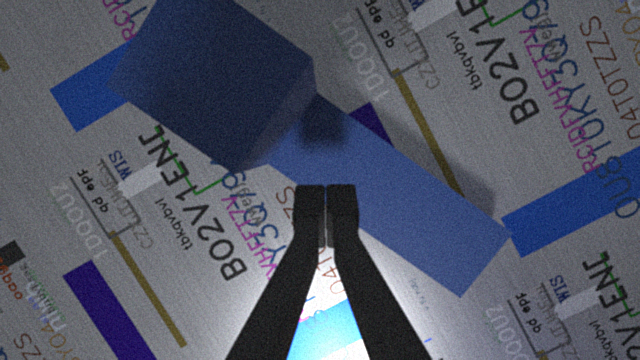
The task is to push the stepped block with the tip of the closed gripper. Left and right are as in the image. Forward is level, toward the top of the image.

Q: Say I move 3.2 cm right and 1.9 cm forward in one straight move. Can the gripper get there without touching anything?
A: Yes.

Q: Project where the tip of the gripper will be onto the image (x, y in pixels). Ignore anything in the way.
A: (421, 145)

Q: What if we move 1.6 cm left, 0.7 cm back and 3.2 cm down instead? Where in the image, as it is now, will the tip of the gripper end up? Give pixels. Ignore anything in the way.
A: (289, 204)

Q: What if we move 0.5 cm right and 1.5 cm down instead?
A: (338, 195)

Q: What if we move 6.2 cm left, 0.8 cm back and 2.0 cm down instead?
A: (175, 211)

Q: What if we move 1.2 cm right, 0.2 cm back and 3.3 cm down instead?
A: (350, 193)

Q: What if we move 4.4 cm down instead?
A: (325, 185)

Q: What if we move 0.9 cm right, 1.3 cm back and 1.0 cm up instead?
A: (354, 247)

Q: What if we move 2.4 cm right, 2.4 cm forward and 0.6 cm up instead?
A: (400, 131)

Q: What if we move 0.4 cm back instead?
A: (325, 211)
